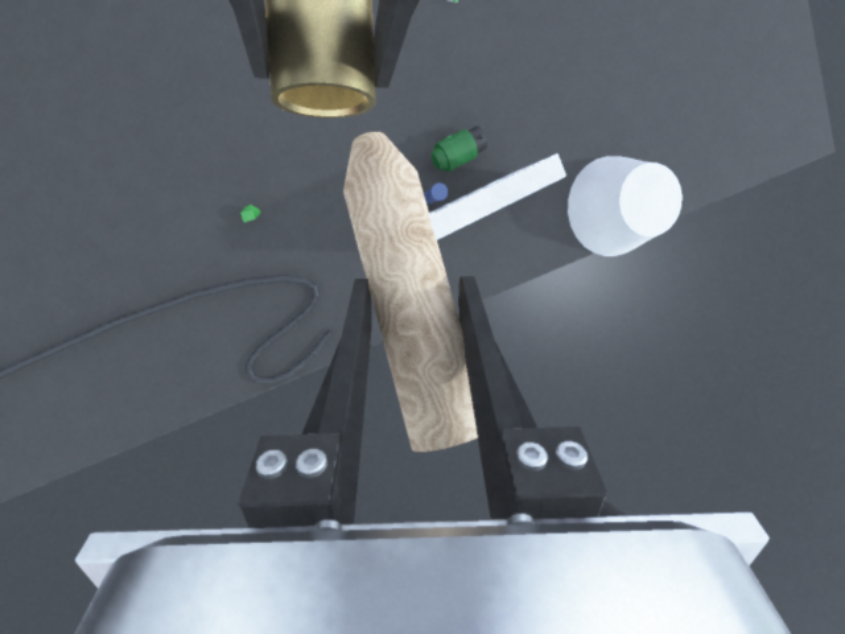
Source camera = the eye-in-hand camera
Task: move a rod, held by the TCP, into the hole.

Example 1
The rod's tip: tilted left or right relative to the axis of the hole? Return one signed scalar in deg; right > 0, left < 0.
-12

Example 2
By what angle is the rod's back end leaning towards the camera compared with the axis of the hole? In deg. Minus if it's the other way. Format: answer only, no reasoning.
14
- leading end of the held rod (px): [369, 141]
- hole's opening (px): [324, 102]
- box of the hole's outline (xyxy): [283, 87, 364, 114]
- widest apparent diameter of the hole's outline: 80 px
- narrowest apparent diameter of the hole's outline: 27 px
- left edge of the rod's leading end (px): [352, 144]
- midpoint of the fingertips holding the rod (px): [414, 292]
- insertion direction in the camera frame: [-0.02, -0.99, -0.11]
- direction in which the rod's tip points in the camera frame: [-0.26, -0.96, 0.10]
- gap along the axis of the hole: 13.8 mm
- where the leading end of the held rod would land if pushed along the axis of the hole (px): [367, 105]
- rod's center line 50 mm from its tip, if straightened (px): [373, 268]
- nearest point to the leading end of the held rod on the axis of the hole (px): [326, 139]
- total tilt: 19°
